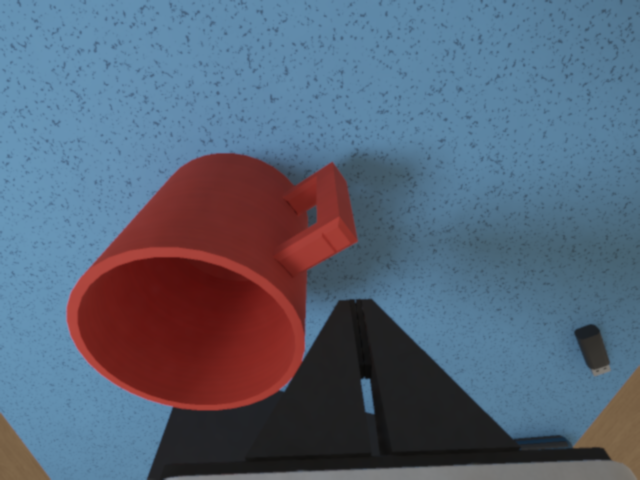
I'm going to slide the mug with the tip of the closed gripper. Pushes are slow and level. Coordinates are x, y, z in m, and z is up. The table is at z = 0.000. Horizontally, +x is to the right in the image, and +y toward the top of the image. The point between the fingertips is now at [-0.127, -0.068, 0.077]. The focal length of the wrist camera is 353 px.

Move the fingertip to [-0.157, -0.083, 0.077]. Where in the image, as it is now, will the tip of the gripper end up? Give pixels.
[277, 334]

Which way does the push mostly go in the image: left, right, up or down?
left

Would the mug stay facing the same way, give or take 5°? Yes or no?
No
